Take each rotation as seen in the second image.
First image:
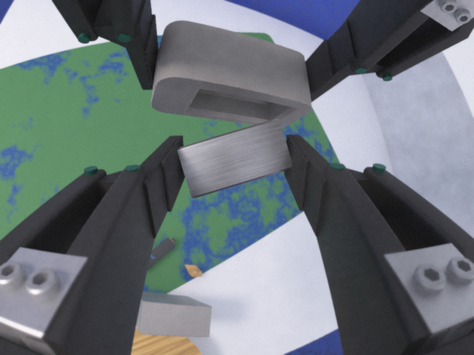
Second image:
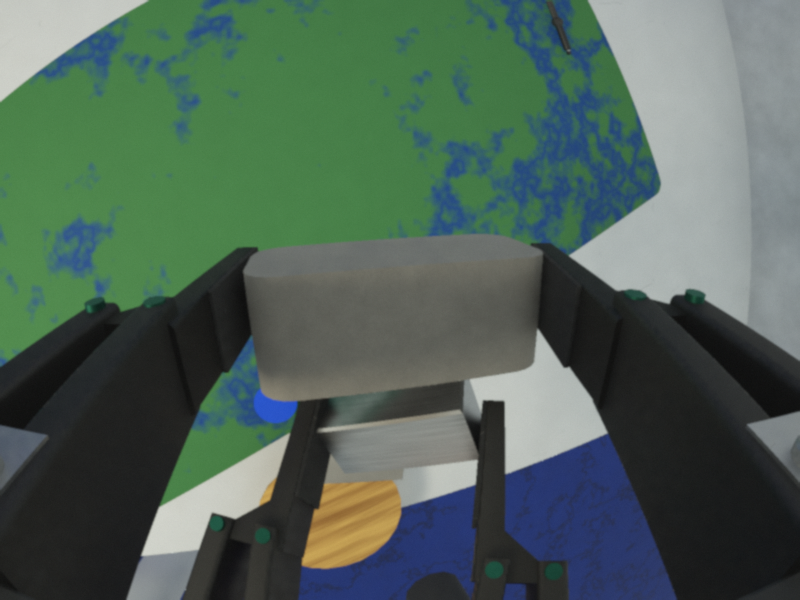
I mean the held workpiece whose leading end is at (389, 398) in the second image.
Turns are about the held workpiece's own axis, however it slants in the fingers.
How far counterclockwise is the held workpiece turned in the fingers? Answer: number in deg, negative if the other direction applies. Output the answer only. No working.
+2.1

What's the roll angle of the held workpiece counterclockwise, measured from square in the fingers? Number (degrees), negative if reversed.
+2.1
